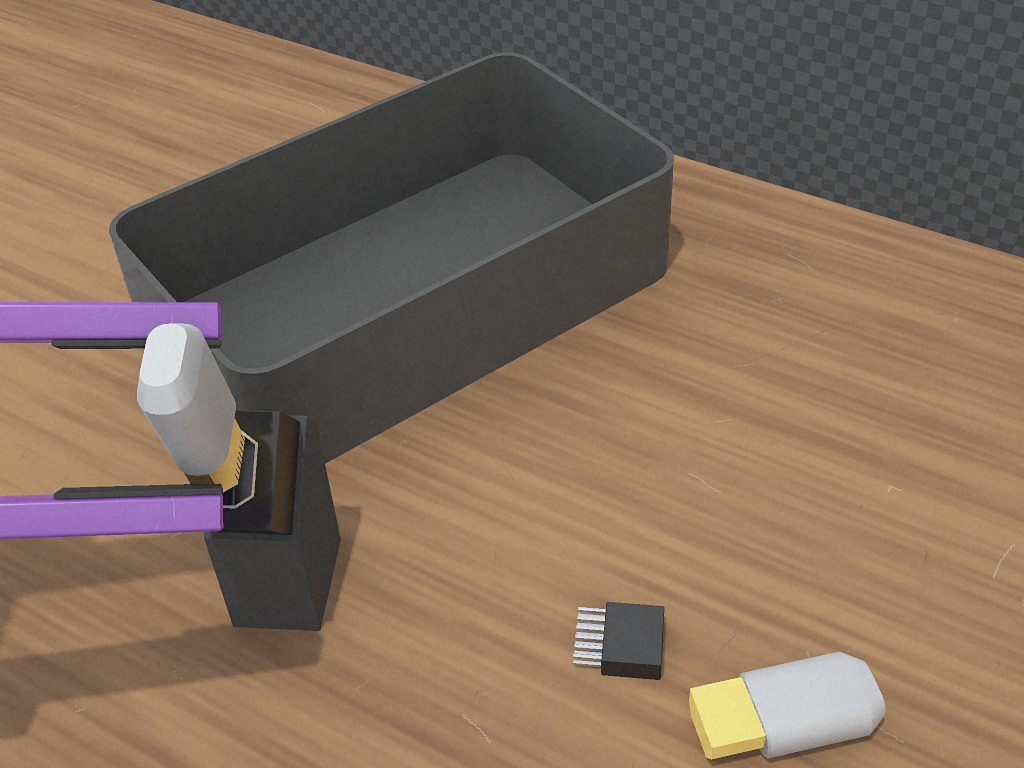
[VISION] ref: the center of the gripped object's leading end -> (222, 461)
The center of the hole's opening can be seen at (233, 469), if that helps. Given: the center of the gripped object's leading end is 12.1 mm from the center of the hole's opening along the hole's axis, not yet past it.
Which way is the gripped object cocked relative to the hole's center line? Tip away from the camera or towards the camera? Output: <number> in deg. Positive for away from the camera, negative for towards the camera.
-8
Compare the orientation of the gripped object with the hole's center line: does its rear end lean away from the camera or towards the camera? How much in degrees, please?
away, 8 degrees
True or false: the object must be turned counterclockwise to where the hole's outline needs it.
False
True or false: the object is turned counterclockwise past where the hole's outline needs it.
True
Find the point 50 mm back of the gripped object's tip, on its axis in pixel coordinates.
(167, 362)
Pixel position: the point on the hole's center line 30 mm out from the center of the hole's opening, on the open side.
(199, 457)
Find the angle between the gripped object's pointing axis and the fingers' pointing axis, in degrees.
75 degrees
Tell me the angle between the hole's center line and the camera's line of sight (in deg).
18 degrees
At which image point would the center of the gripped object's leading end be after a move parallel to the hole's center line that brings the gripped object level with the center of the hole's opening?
(235, 466)
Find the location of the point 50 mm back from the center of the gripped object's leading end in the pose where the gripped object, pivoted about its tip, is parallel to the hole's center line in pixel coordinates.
(158, 438)
